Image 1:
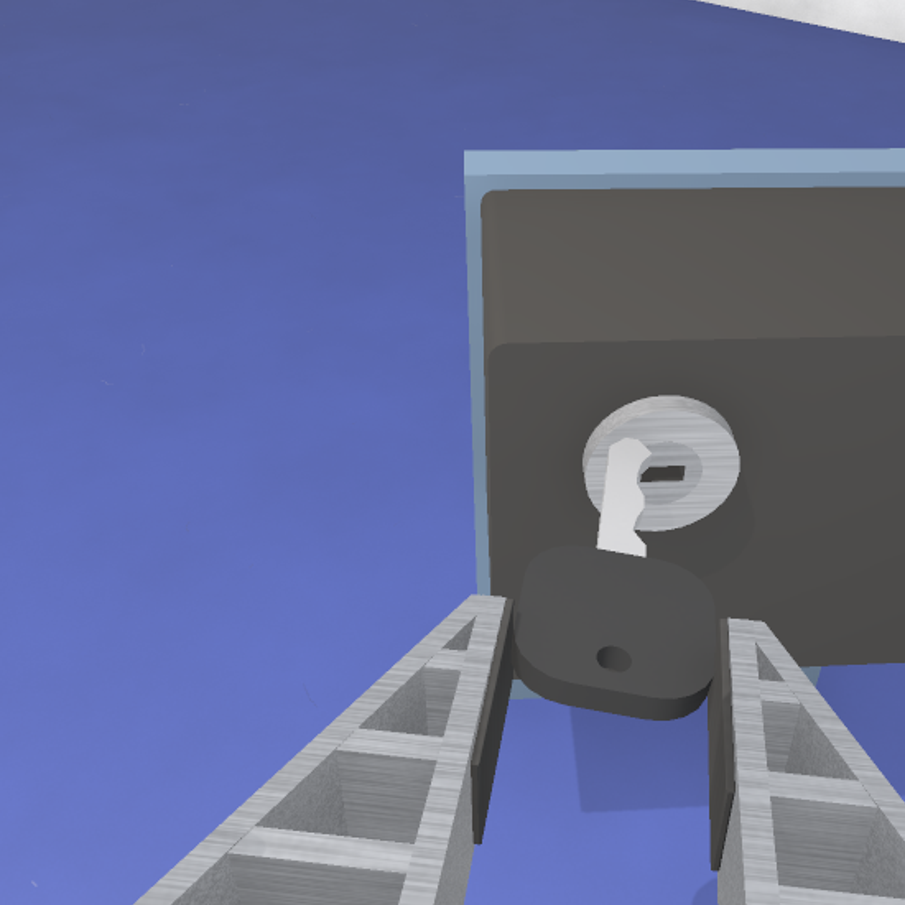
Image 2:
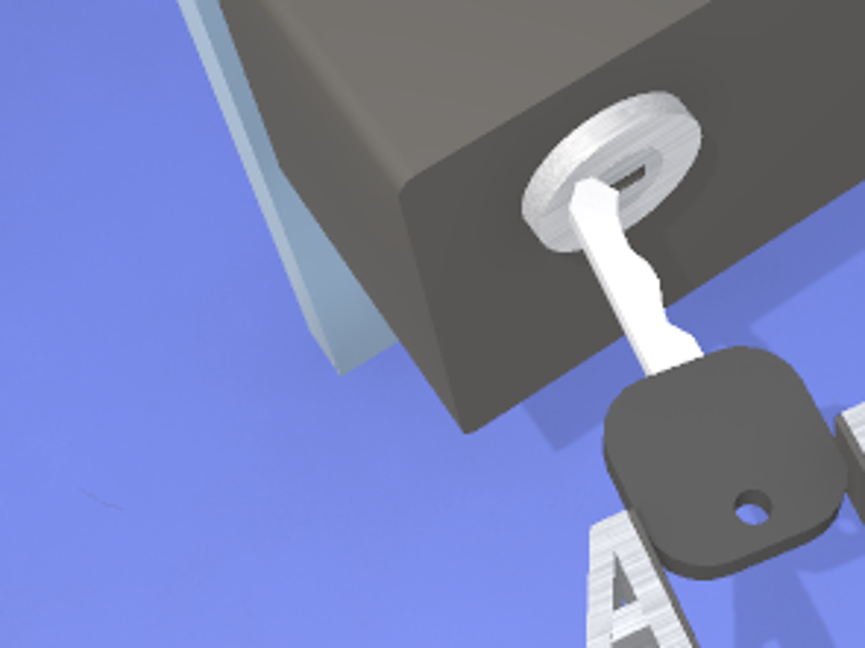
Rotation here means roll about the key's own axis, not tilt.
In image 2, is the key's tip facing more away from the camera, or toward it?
away
